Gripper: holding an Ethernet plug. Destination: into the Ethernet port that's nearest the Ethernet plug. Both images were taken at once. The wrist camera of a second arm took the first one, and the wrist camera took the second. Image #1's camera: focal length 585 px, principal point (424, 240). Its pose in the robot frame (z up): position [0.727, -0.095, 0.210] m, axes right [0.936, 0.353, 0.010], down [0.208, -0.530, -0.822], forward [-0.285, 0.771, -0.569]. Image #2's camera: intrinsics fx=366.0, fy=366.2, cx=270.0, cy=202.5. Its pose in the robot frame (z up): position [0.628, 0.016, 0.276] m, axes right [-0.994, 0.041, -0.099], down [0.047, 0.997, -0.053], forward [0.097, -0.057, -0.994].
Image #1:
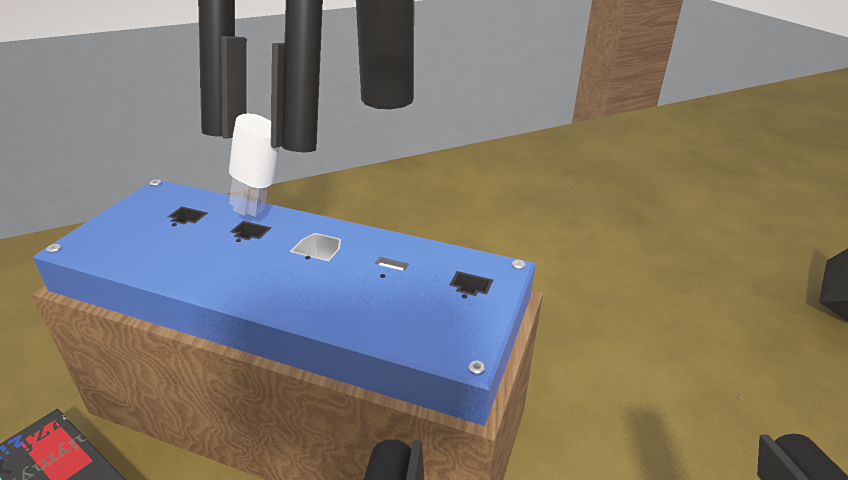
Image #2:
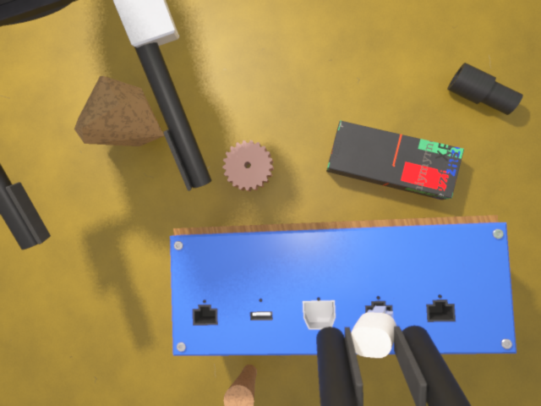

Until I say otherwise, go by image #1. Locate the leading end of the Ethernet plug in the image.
(246, 206)

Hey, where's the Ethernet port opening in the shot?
(250, 229)

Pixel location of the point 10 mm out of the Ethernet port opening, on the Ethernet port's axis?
(246, 208)

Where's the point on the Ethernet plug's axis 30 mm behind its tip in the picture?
(256, 143)

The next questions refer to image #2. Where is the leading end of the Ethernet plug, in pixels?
(381, 317)

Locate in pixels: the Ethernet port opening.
(379, 313)

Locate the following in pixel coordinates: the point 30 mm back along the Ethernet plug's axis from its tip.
(372, 336)

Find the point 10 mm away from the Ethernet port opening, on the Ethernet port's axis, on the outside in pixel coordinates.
(383, 318)

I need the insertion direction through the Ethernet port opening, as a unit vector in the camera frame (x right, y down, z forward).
[0.10, 0.05, 0.99]

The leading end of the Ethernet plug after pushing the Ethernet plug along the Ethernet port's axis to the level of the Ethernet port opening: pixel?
(376, 311)

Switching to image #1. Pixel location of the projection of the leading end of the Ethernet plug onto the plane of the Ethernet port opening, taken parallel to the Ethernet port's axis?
(251, 232)

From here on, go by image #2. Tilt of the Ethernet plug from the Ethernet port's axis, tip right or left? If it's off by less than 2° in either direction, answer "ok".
right

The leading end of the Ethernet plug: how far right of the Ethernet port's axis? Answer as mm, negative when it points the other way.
-1

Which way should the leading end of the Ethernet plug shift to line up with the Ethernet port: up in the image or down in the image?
down

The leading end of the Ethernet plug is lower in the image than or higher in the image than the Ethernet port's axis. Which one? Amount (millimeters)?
higher, 1 mm

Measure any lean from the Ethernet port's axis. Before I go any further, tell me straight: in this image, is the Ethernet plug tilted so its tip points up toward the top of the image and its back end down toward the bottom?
Yes

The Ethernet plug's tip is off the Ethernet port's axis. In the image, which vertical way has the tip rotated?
Up
